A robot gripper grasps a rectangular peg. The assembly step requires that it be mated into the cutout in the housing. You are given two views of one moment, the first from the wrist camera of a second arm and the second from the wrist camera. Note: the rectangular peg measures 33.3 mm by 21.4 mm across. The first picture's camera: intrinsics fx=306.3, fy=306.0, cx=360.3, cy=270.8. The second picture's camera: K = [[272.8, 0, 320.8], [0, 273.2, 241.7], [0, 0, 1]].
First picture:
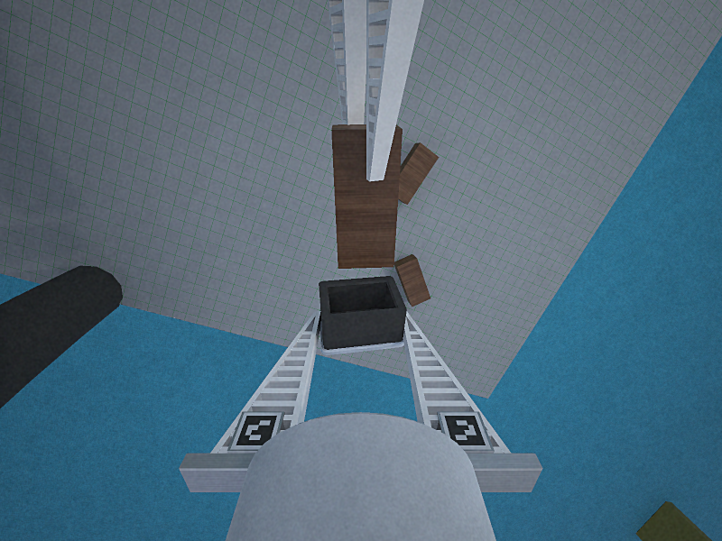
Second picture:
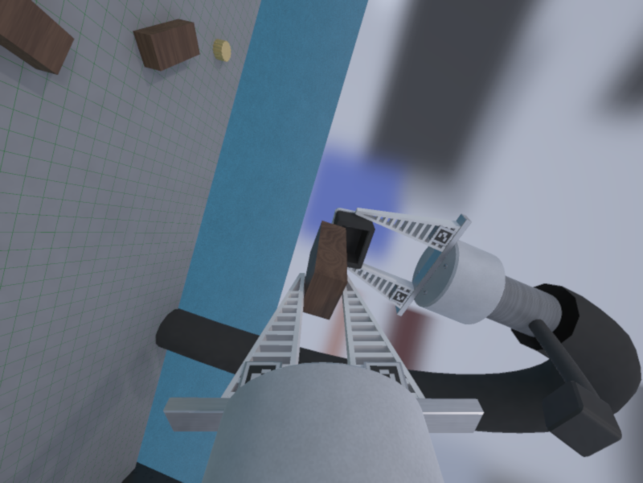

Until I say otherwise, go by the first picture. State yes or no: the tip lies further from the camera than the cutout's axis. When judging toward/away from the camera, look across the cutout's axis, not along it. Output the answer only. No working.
yes
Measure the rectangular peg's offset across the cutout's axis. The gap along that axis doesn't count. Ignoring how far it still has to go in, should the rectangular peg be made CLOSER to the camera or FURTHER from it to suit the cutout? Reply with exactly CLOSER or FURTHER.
CLOSER
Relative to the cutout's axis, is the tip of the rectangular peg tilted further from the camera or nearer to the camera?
nearer
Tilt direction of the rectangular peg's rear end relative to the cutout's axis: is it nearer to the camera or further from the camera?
further
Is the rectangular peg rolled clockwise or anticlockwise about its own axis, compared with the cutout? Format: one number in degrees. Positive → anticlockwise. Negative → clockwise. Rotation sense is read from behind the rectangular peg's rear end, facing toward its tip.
-6
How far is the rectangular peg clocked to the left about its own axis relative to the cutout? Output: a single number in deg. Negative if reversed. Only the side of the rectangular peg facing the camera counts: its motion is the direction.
6
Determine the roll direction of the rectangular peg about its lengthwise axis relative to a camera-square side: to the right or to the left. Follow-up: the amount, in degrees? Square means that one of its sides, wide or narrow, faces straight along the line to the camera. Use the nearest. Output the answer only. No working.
4° right
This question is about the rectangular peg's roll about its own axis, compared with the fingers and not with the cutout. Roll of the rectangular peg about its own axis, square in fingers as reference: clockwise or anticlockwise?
clockwise
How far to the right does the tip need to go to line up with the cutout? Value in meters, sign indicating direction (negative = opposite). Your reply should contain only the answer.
-0.0021
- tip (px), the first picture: (364, 259)
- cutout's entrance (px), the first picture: (360, 295)
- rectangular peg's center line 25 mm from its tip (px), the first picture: (365, 221)
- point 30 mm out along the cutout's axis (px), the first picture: (361, 250)
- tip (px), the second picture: (327, 240)
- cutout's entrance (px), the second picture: (350, 246)
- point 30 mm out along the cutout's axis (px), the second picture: (353, 264)
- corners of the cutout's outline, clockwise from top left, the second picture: (342, 226), (368, 231), (357, 264), (332, 259)
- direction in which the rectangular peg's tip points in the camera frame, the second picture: [0.06, -0.49, 0.87]
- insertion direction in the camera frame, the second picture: [0.01, -0.49, 0.87]
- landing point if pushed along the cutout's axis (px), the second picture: (327, 235)
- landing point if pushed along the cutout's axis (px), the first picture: (364, 272)
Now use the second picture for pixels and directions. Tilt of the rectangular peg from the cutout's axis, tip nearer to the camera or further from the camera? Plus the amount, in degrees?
0°
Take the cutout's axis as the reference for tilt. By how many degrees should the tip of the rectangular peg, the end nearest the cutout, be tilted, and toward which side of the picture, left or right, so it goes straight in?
3° to the left
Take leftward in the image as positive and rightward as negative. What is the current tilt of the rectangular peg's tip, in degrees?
-3°
